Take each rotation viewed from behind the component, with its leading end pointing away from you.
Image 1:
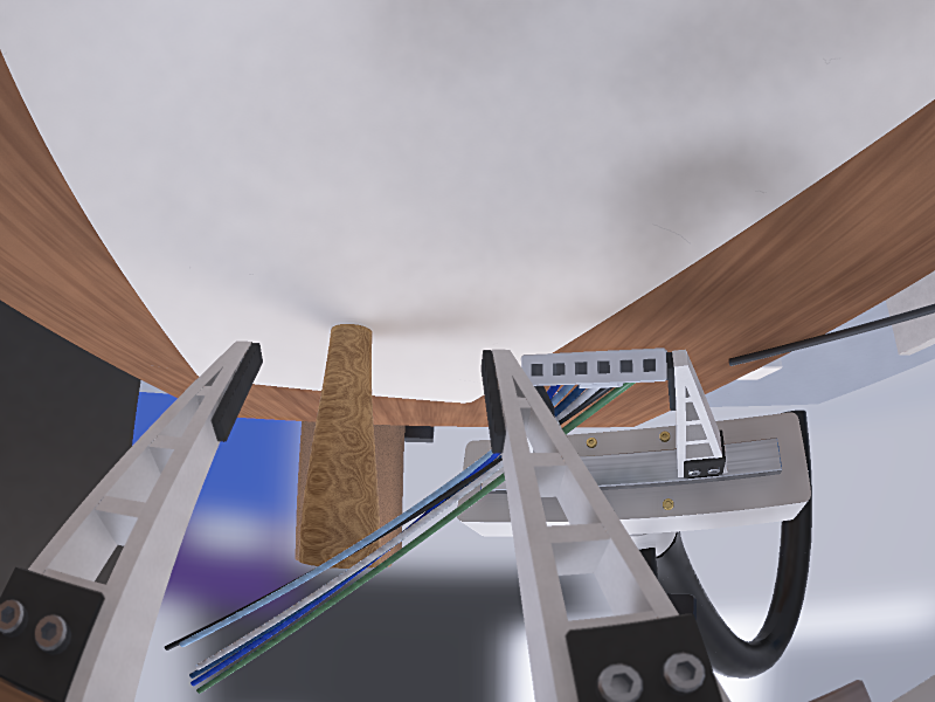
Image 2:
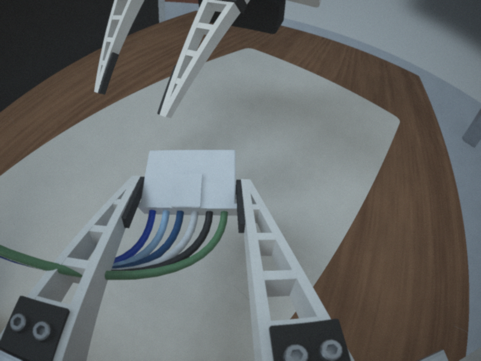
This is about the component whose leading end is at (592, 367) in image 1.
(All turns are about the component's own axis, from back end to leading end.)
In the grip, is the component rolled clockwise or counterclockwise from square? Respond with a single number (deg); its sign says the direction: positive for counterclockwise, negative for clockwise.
4
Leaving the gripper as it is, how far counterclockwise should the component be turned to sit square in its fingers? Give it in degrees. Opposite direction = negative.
-4
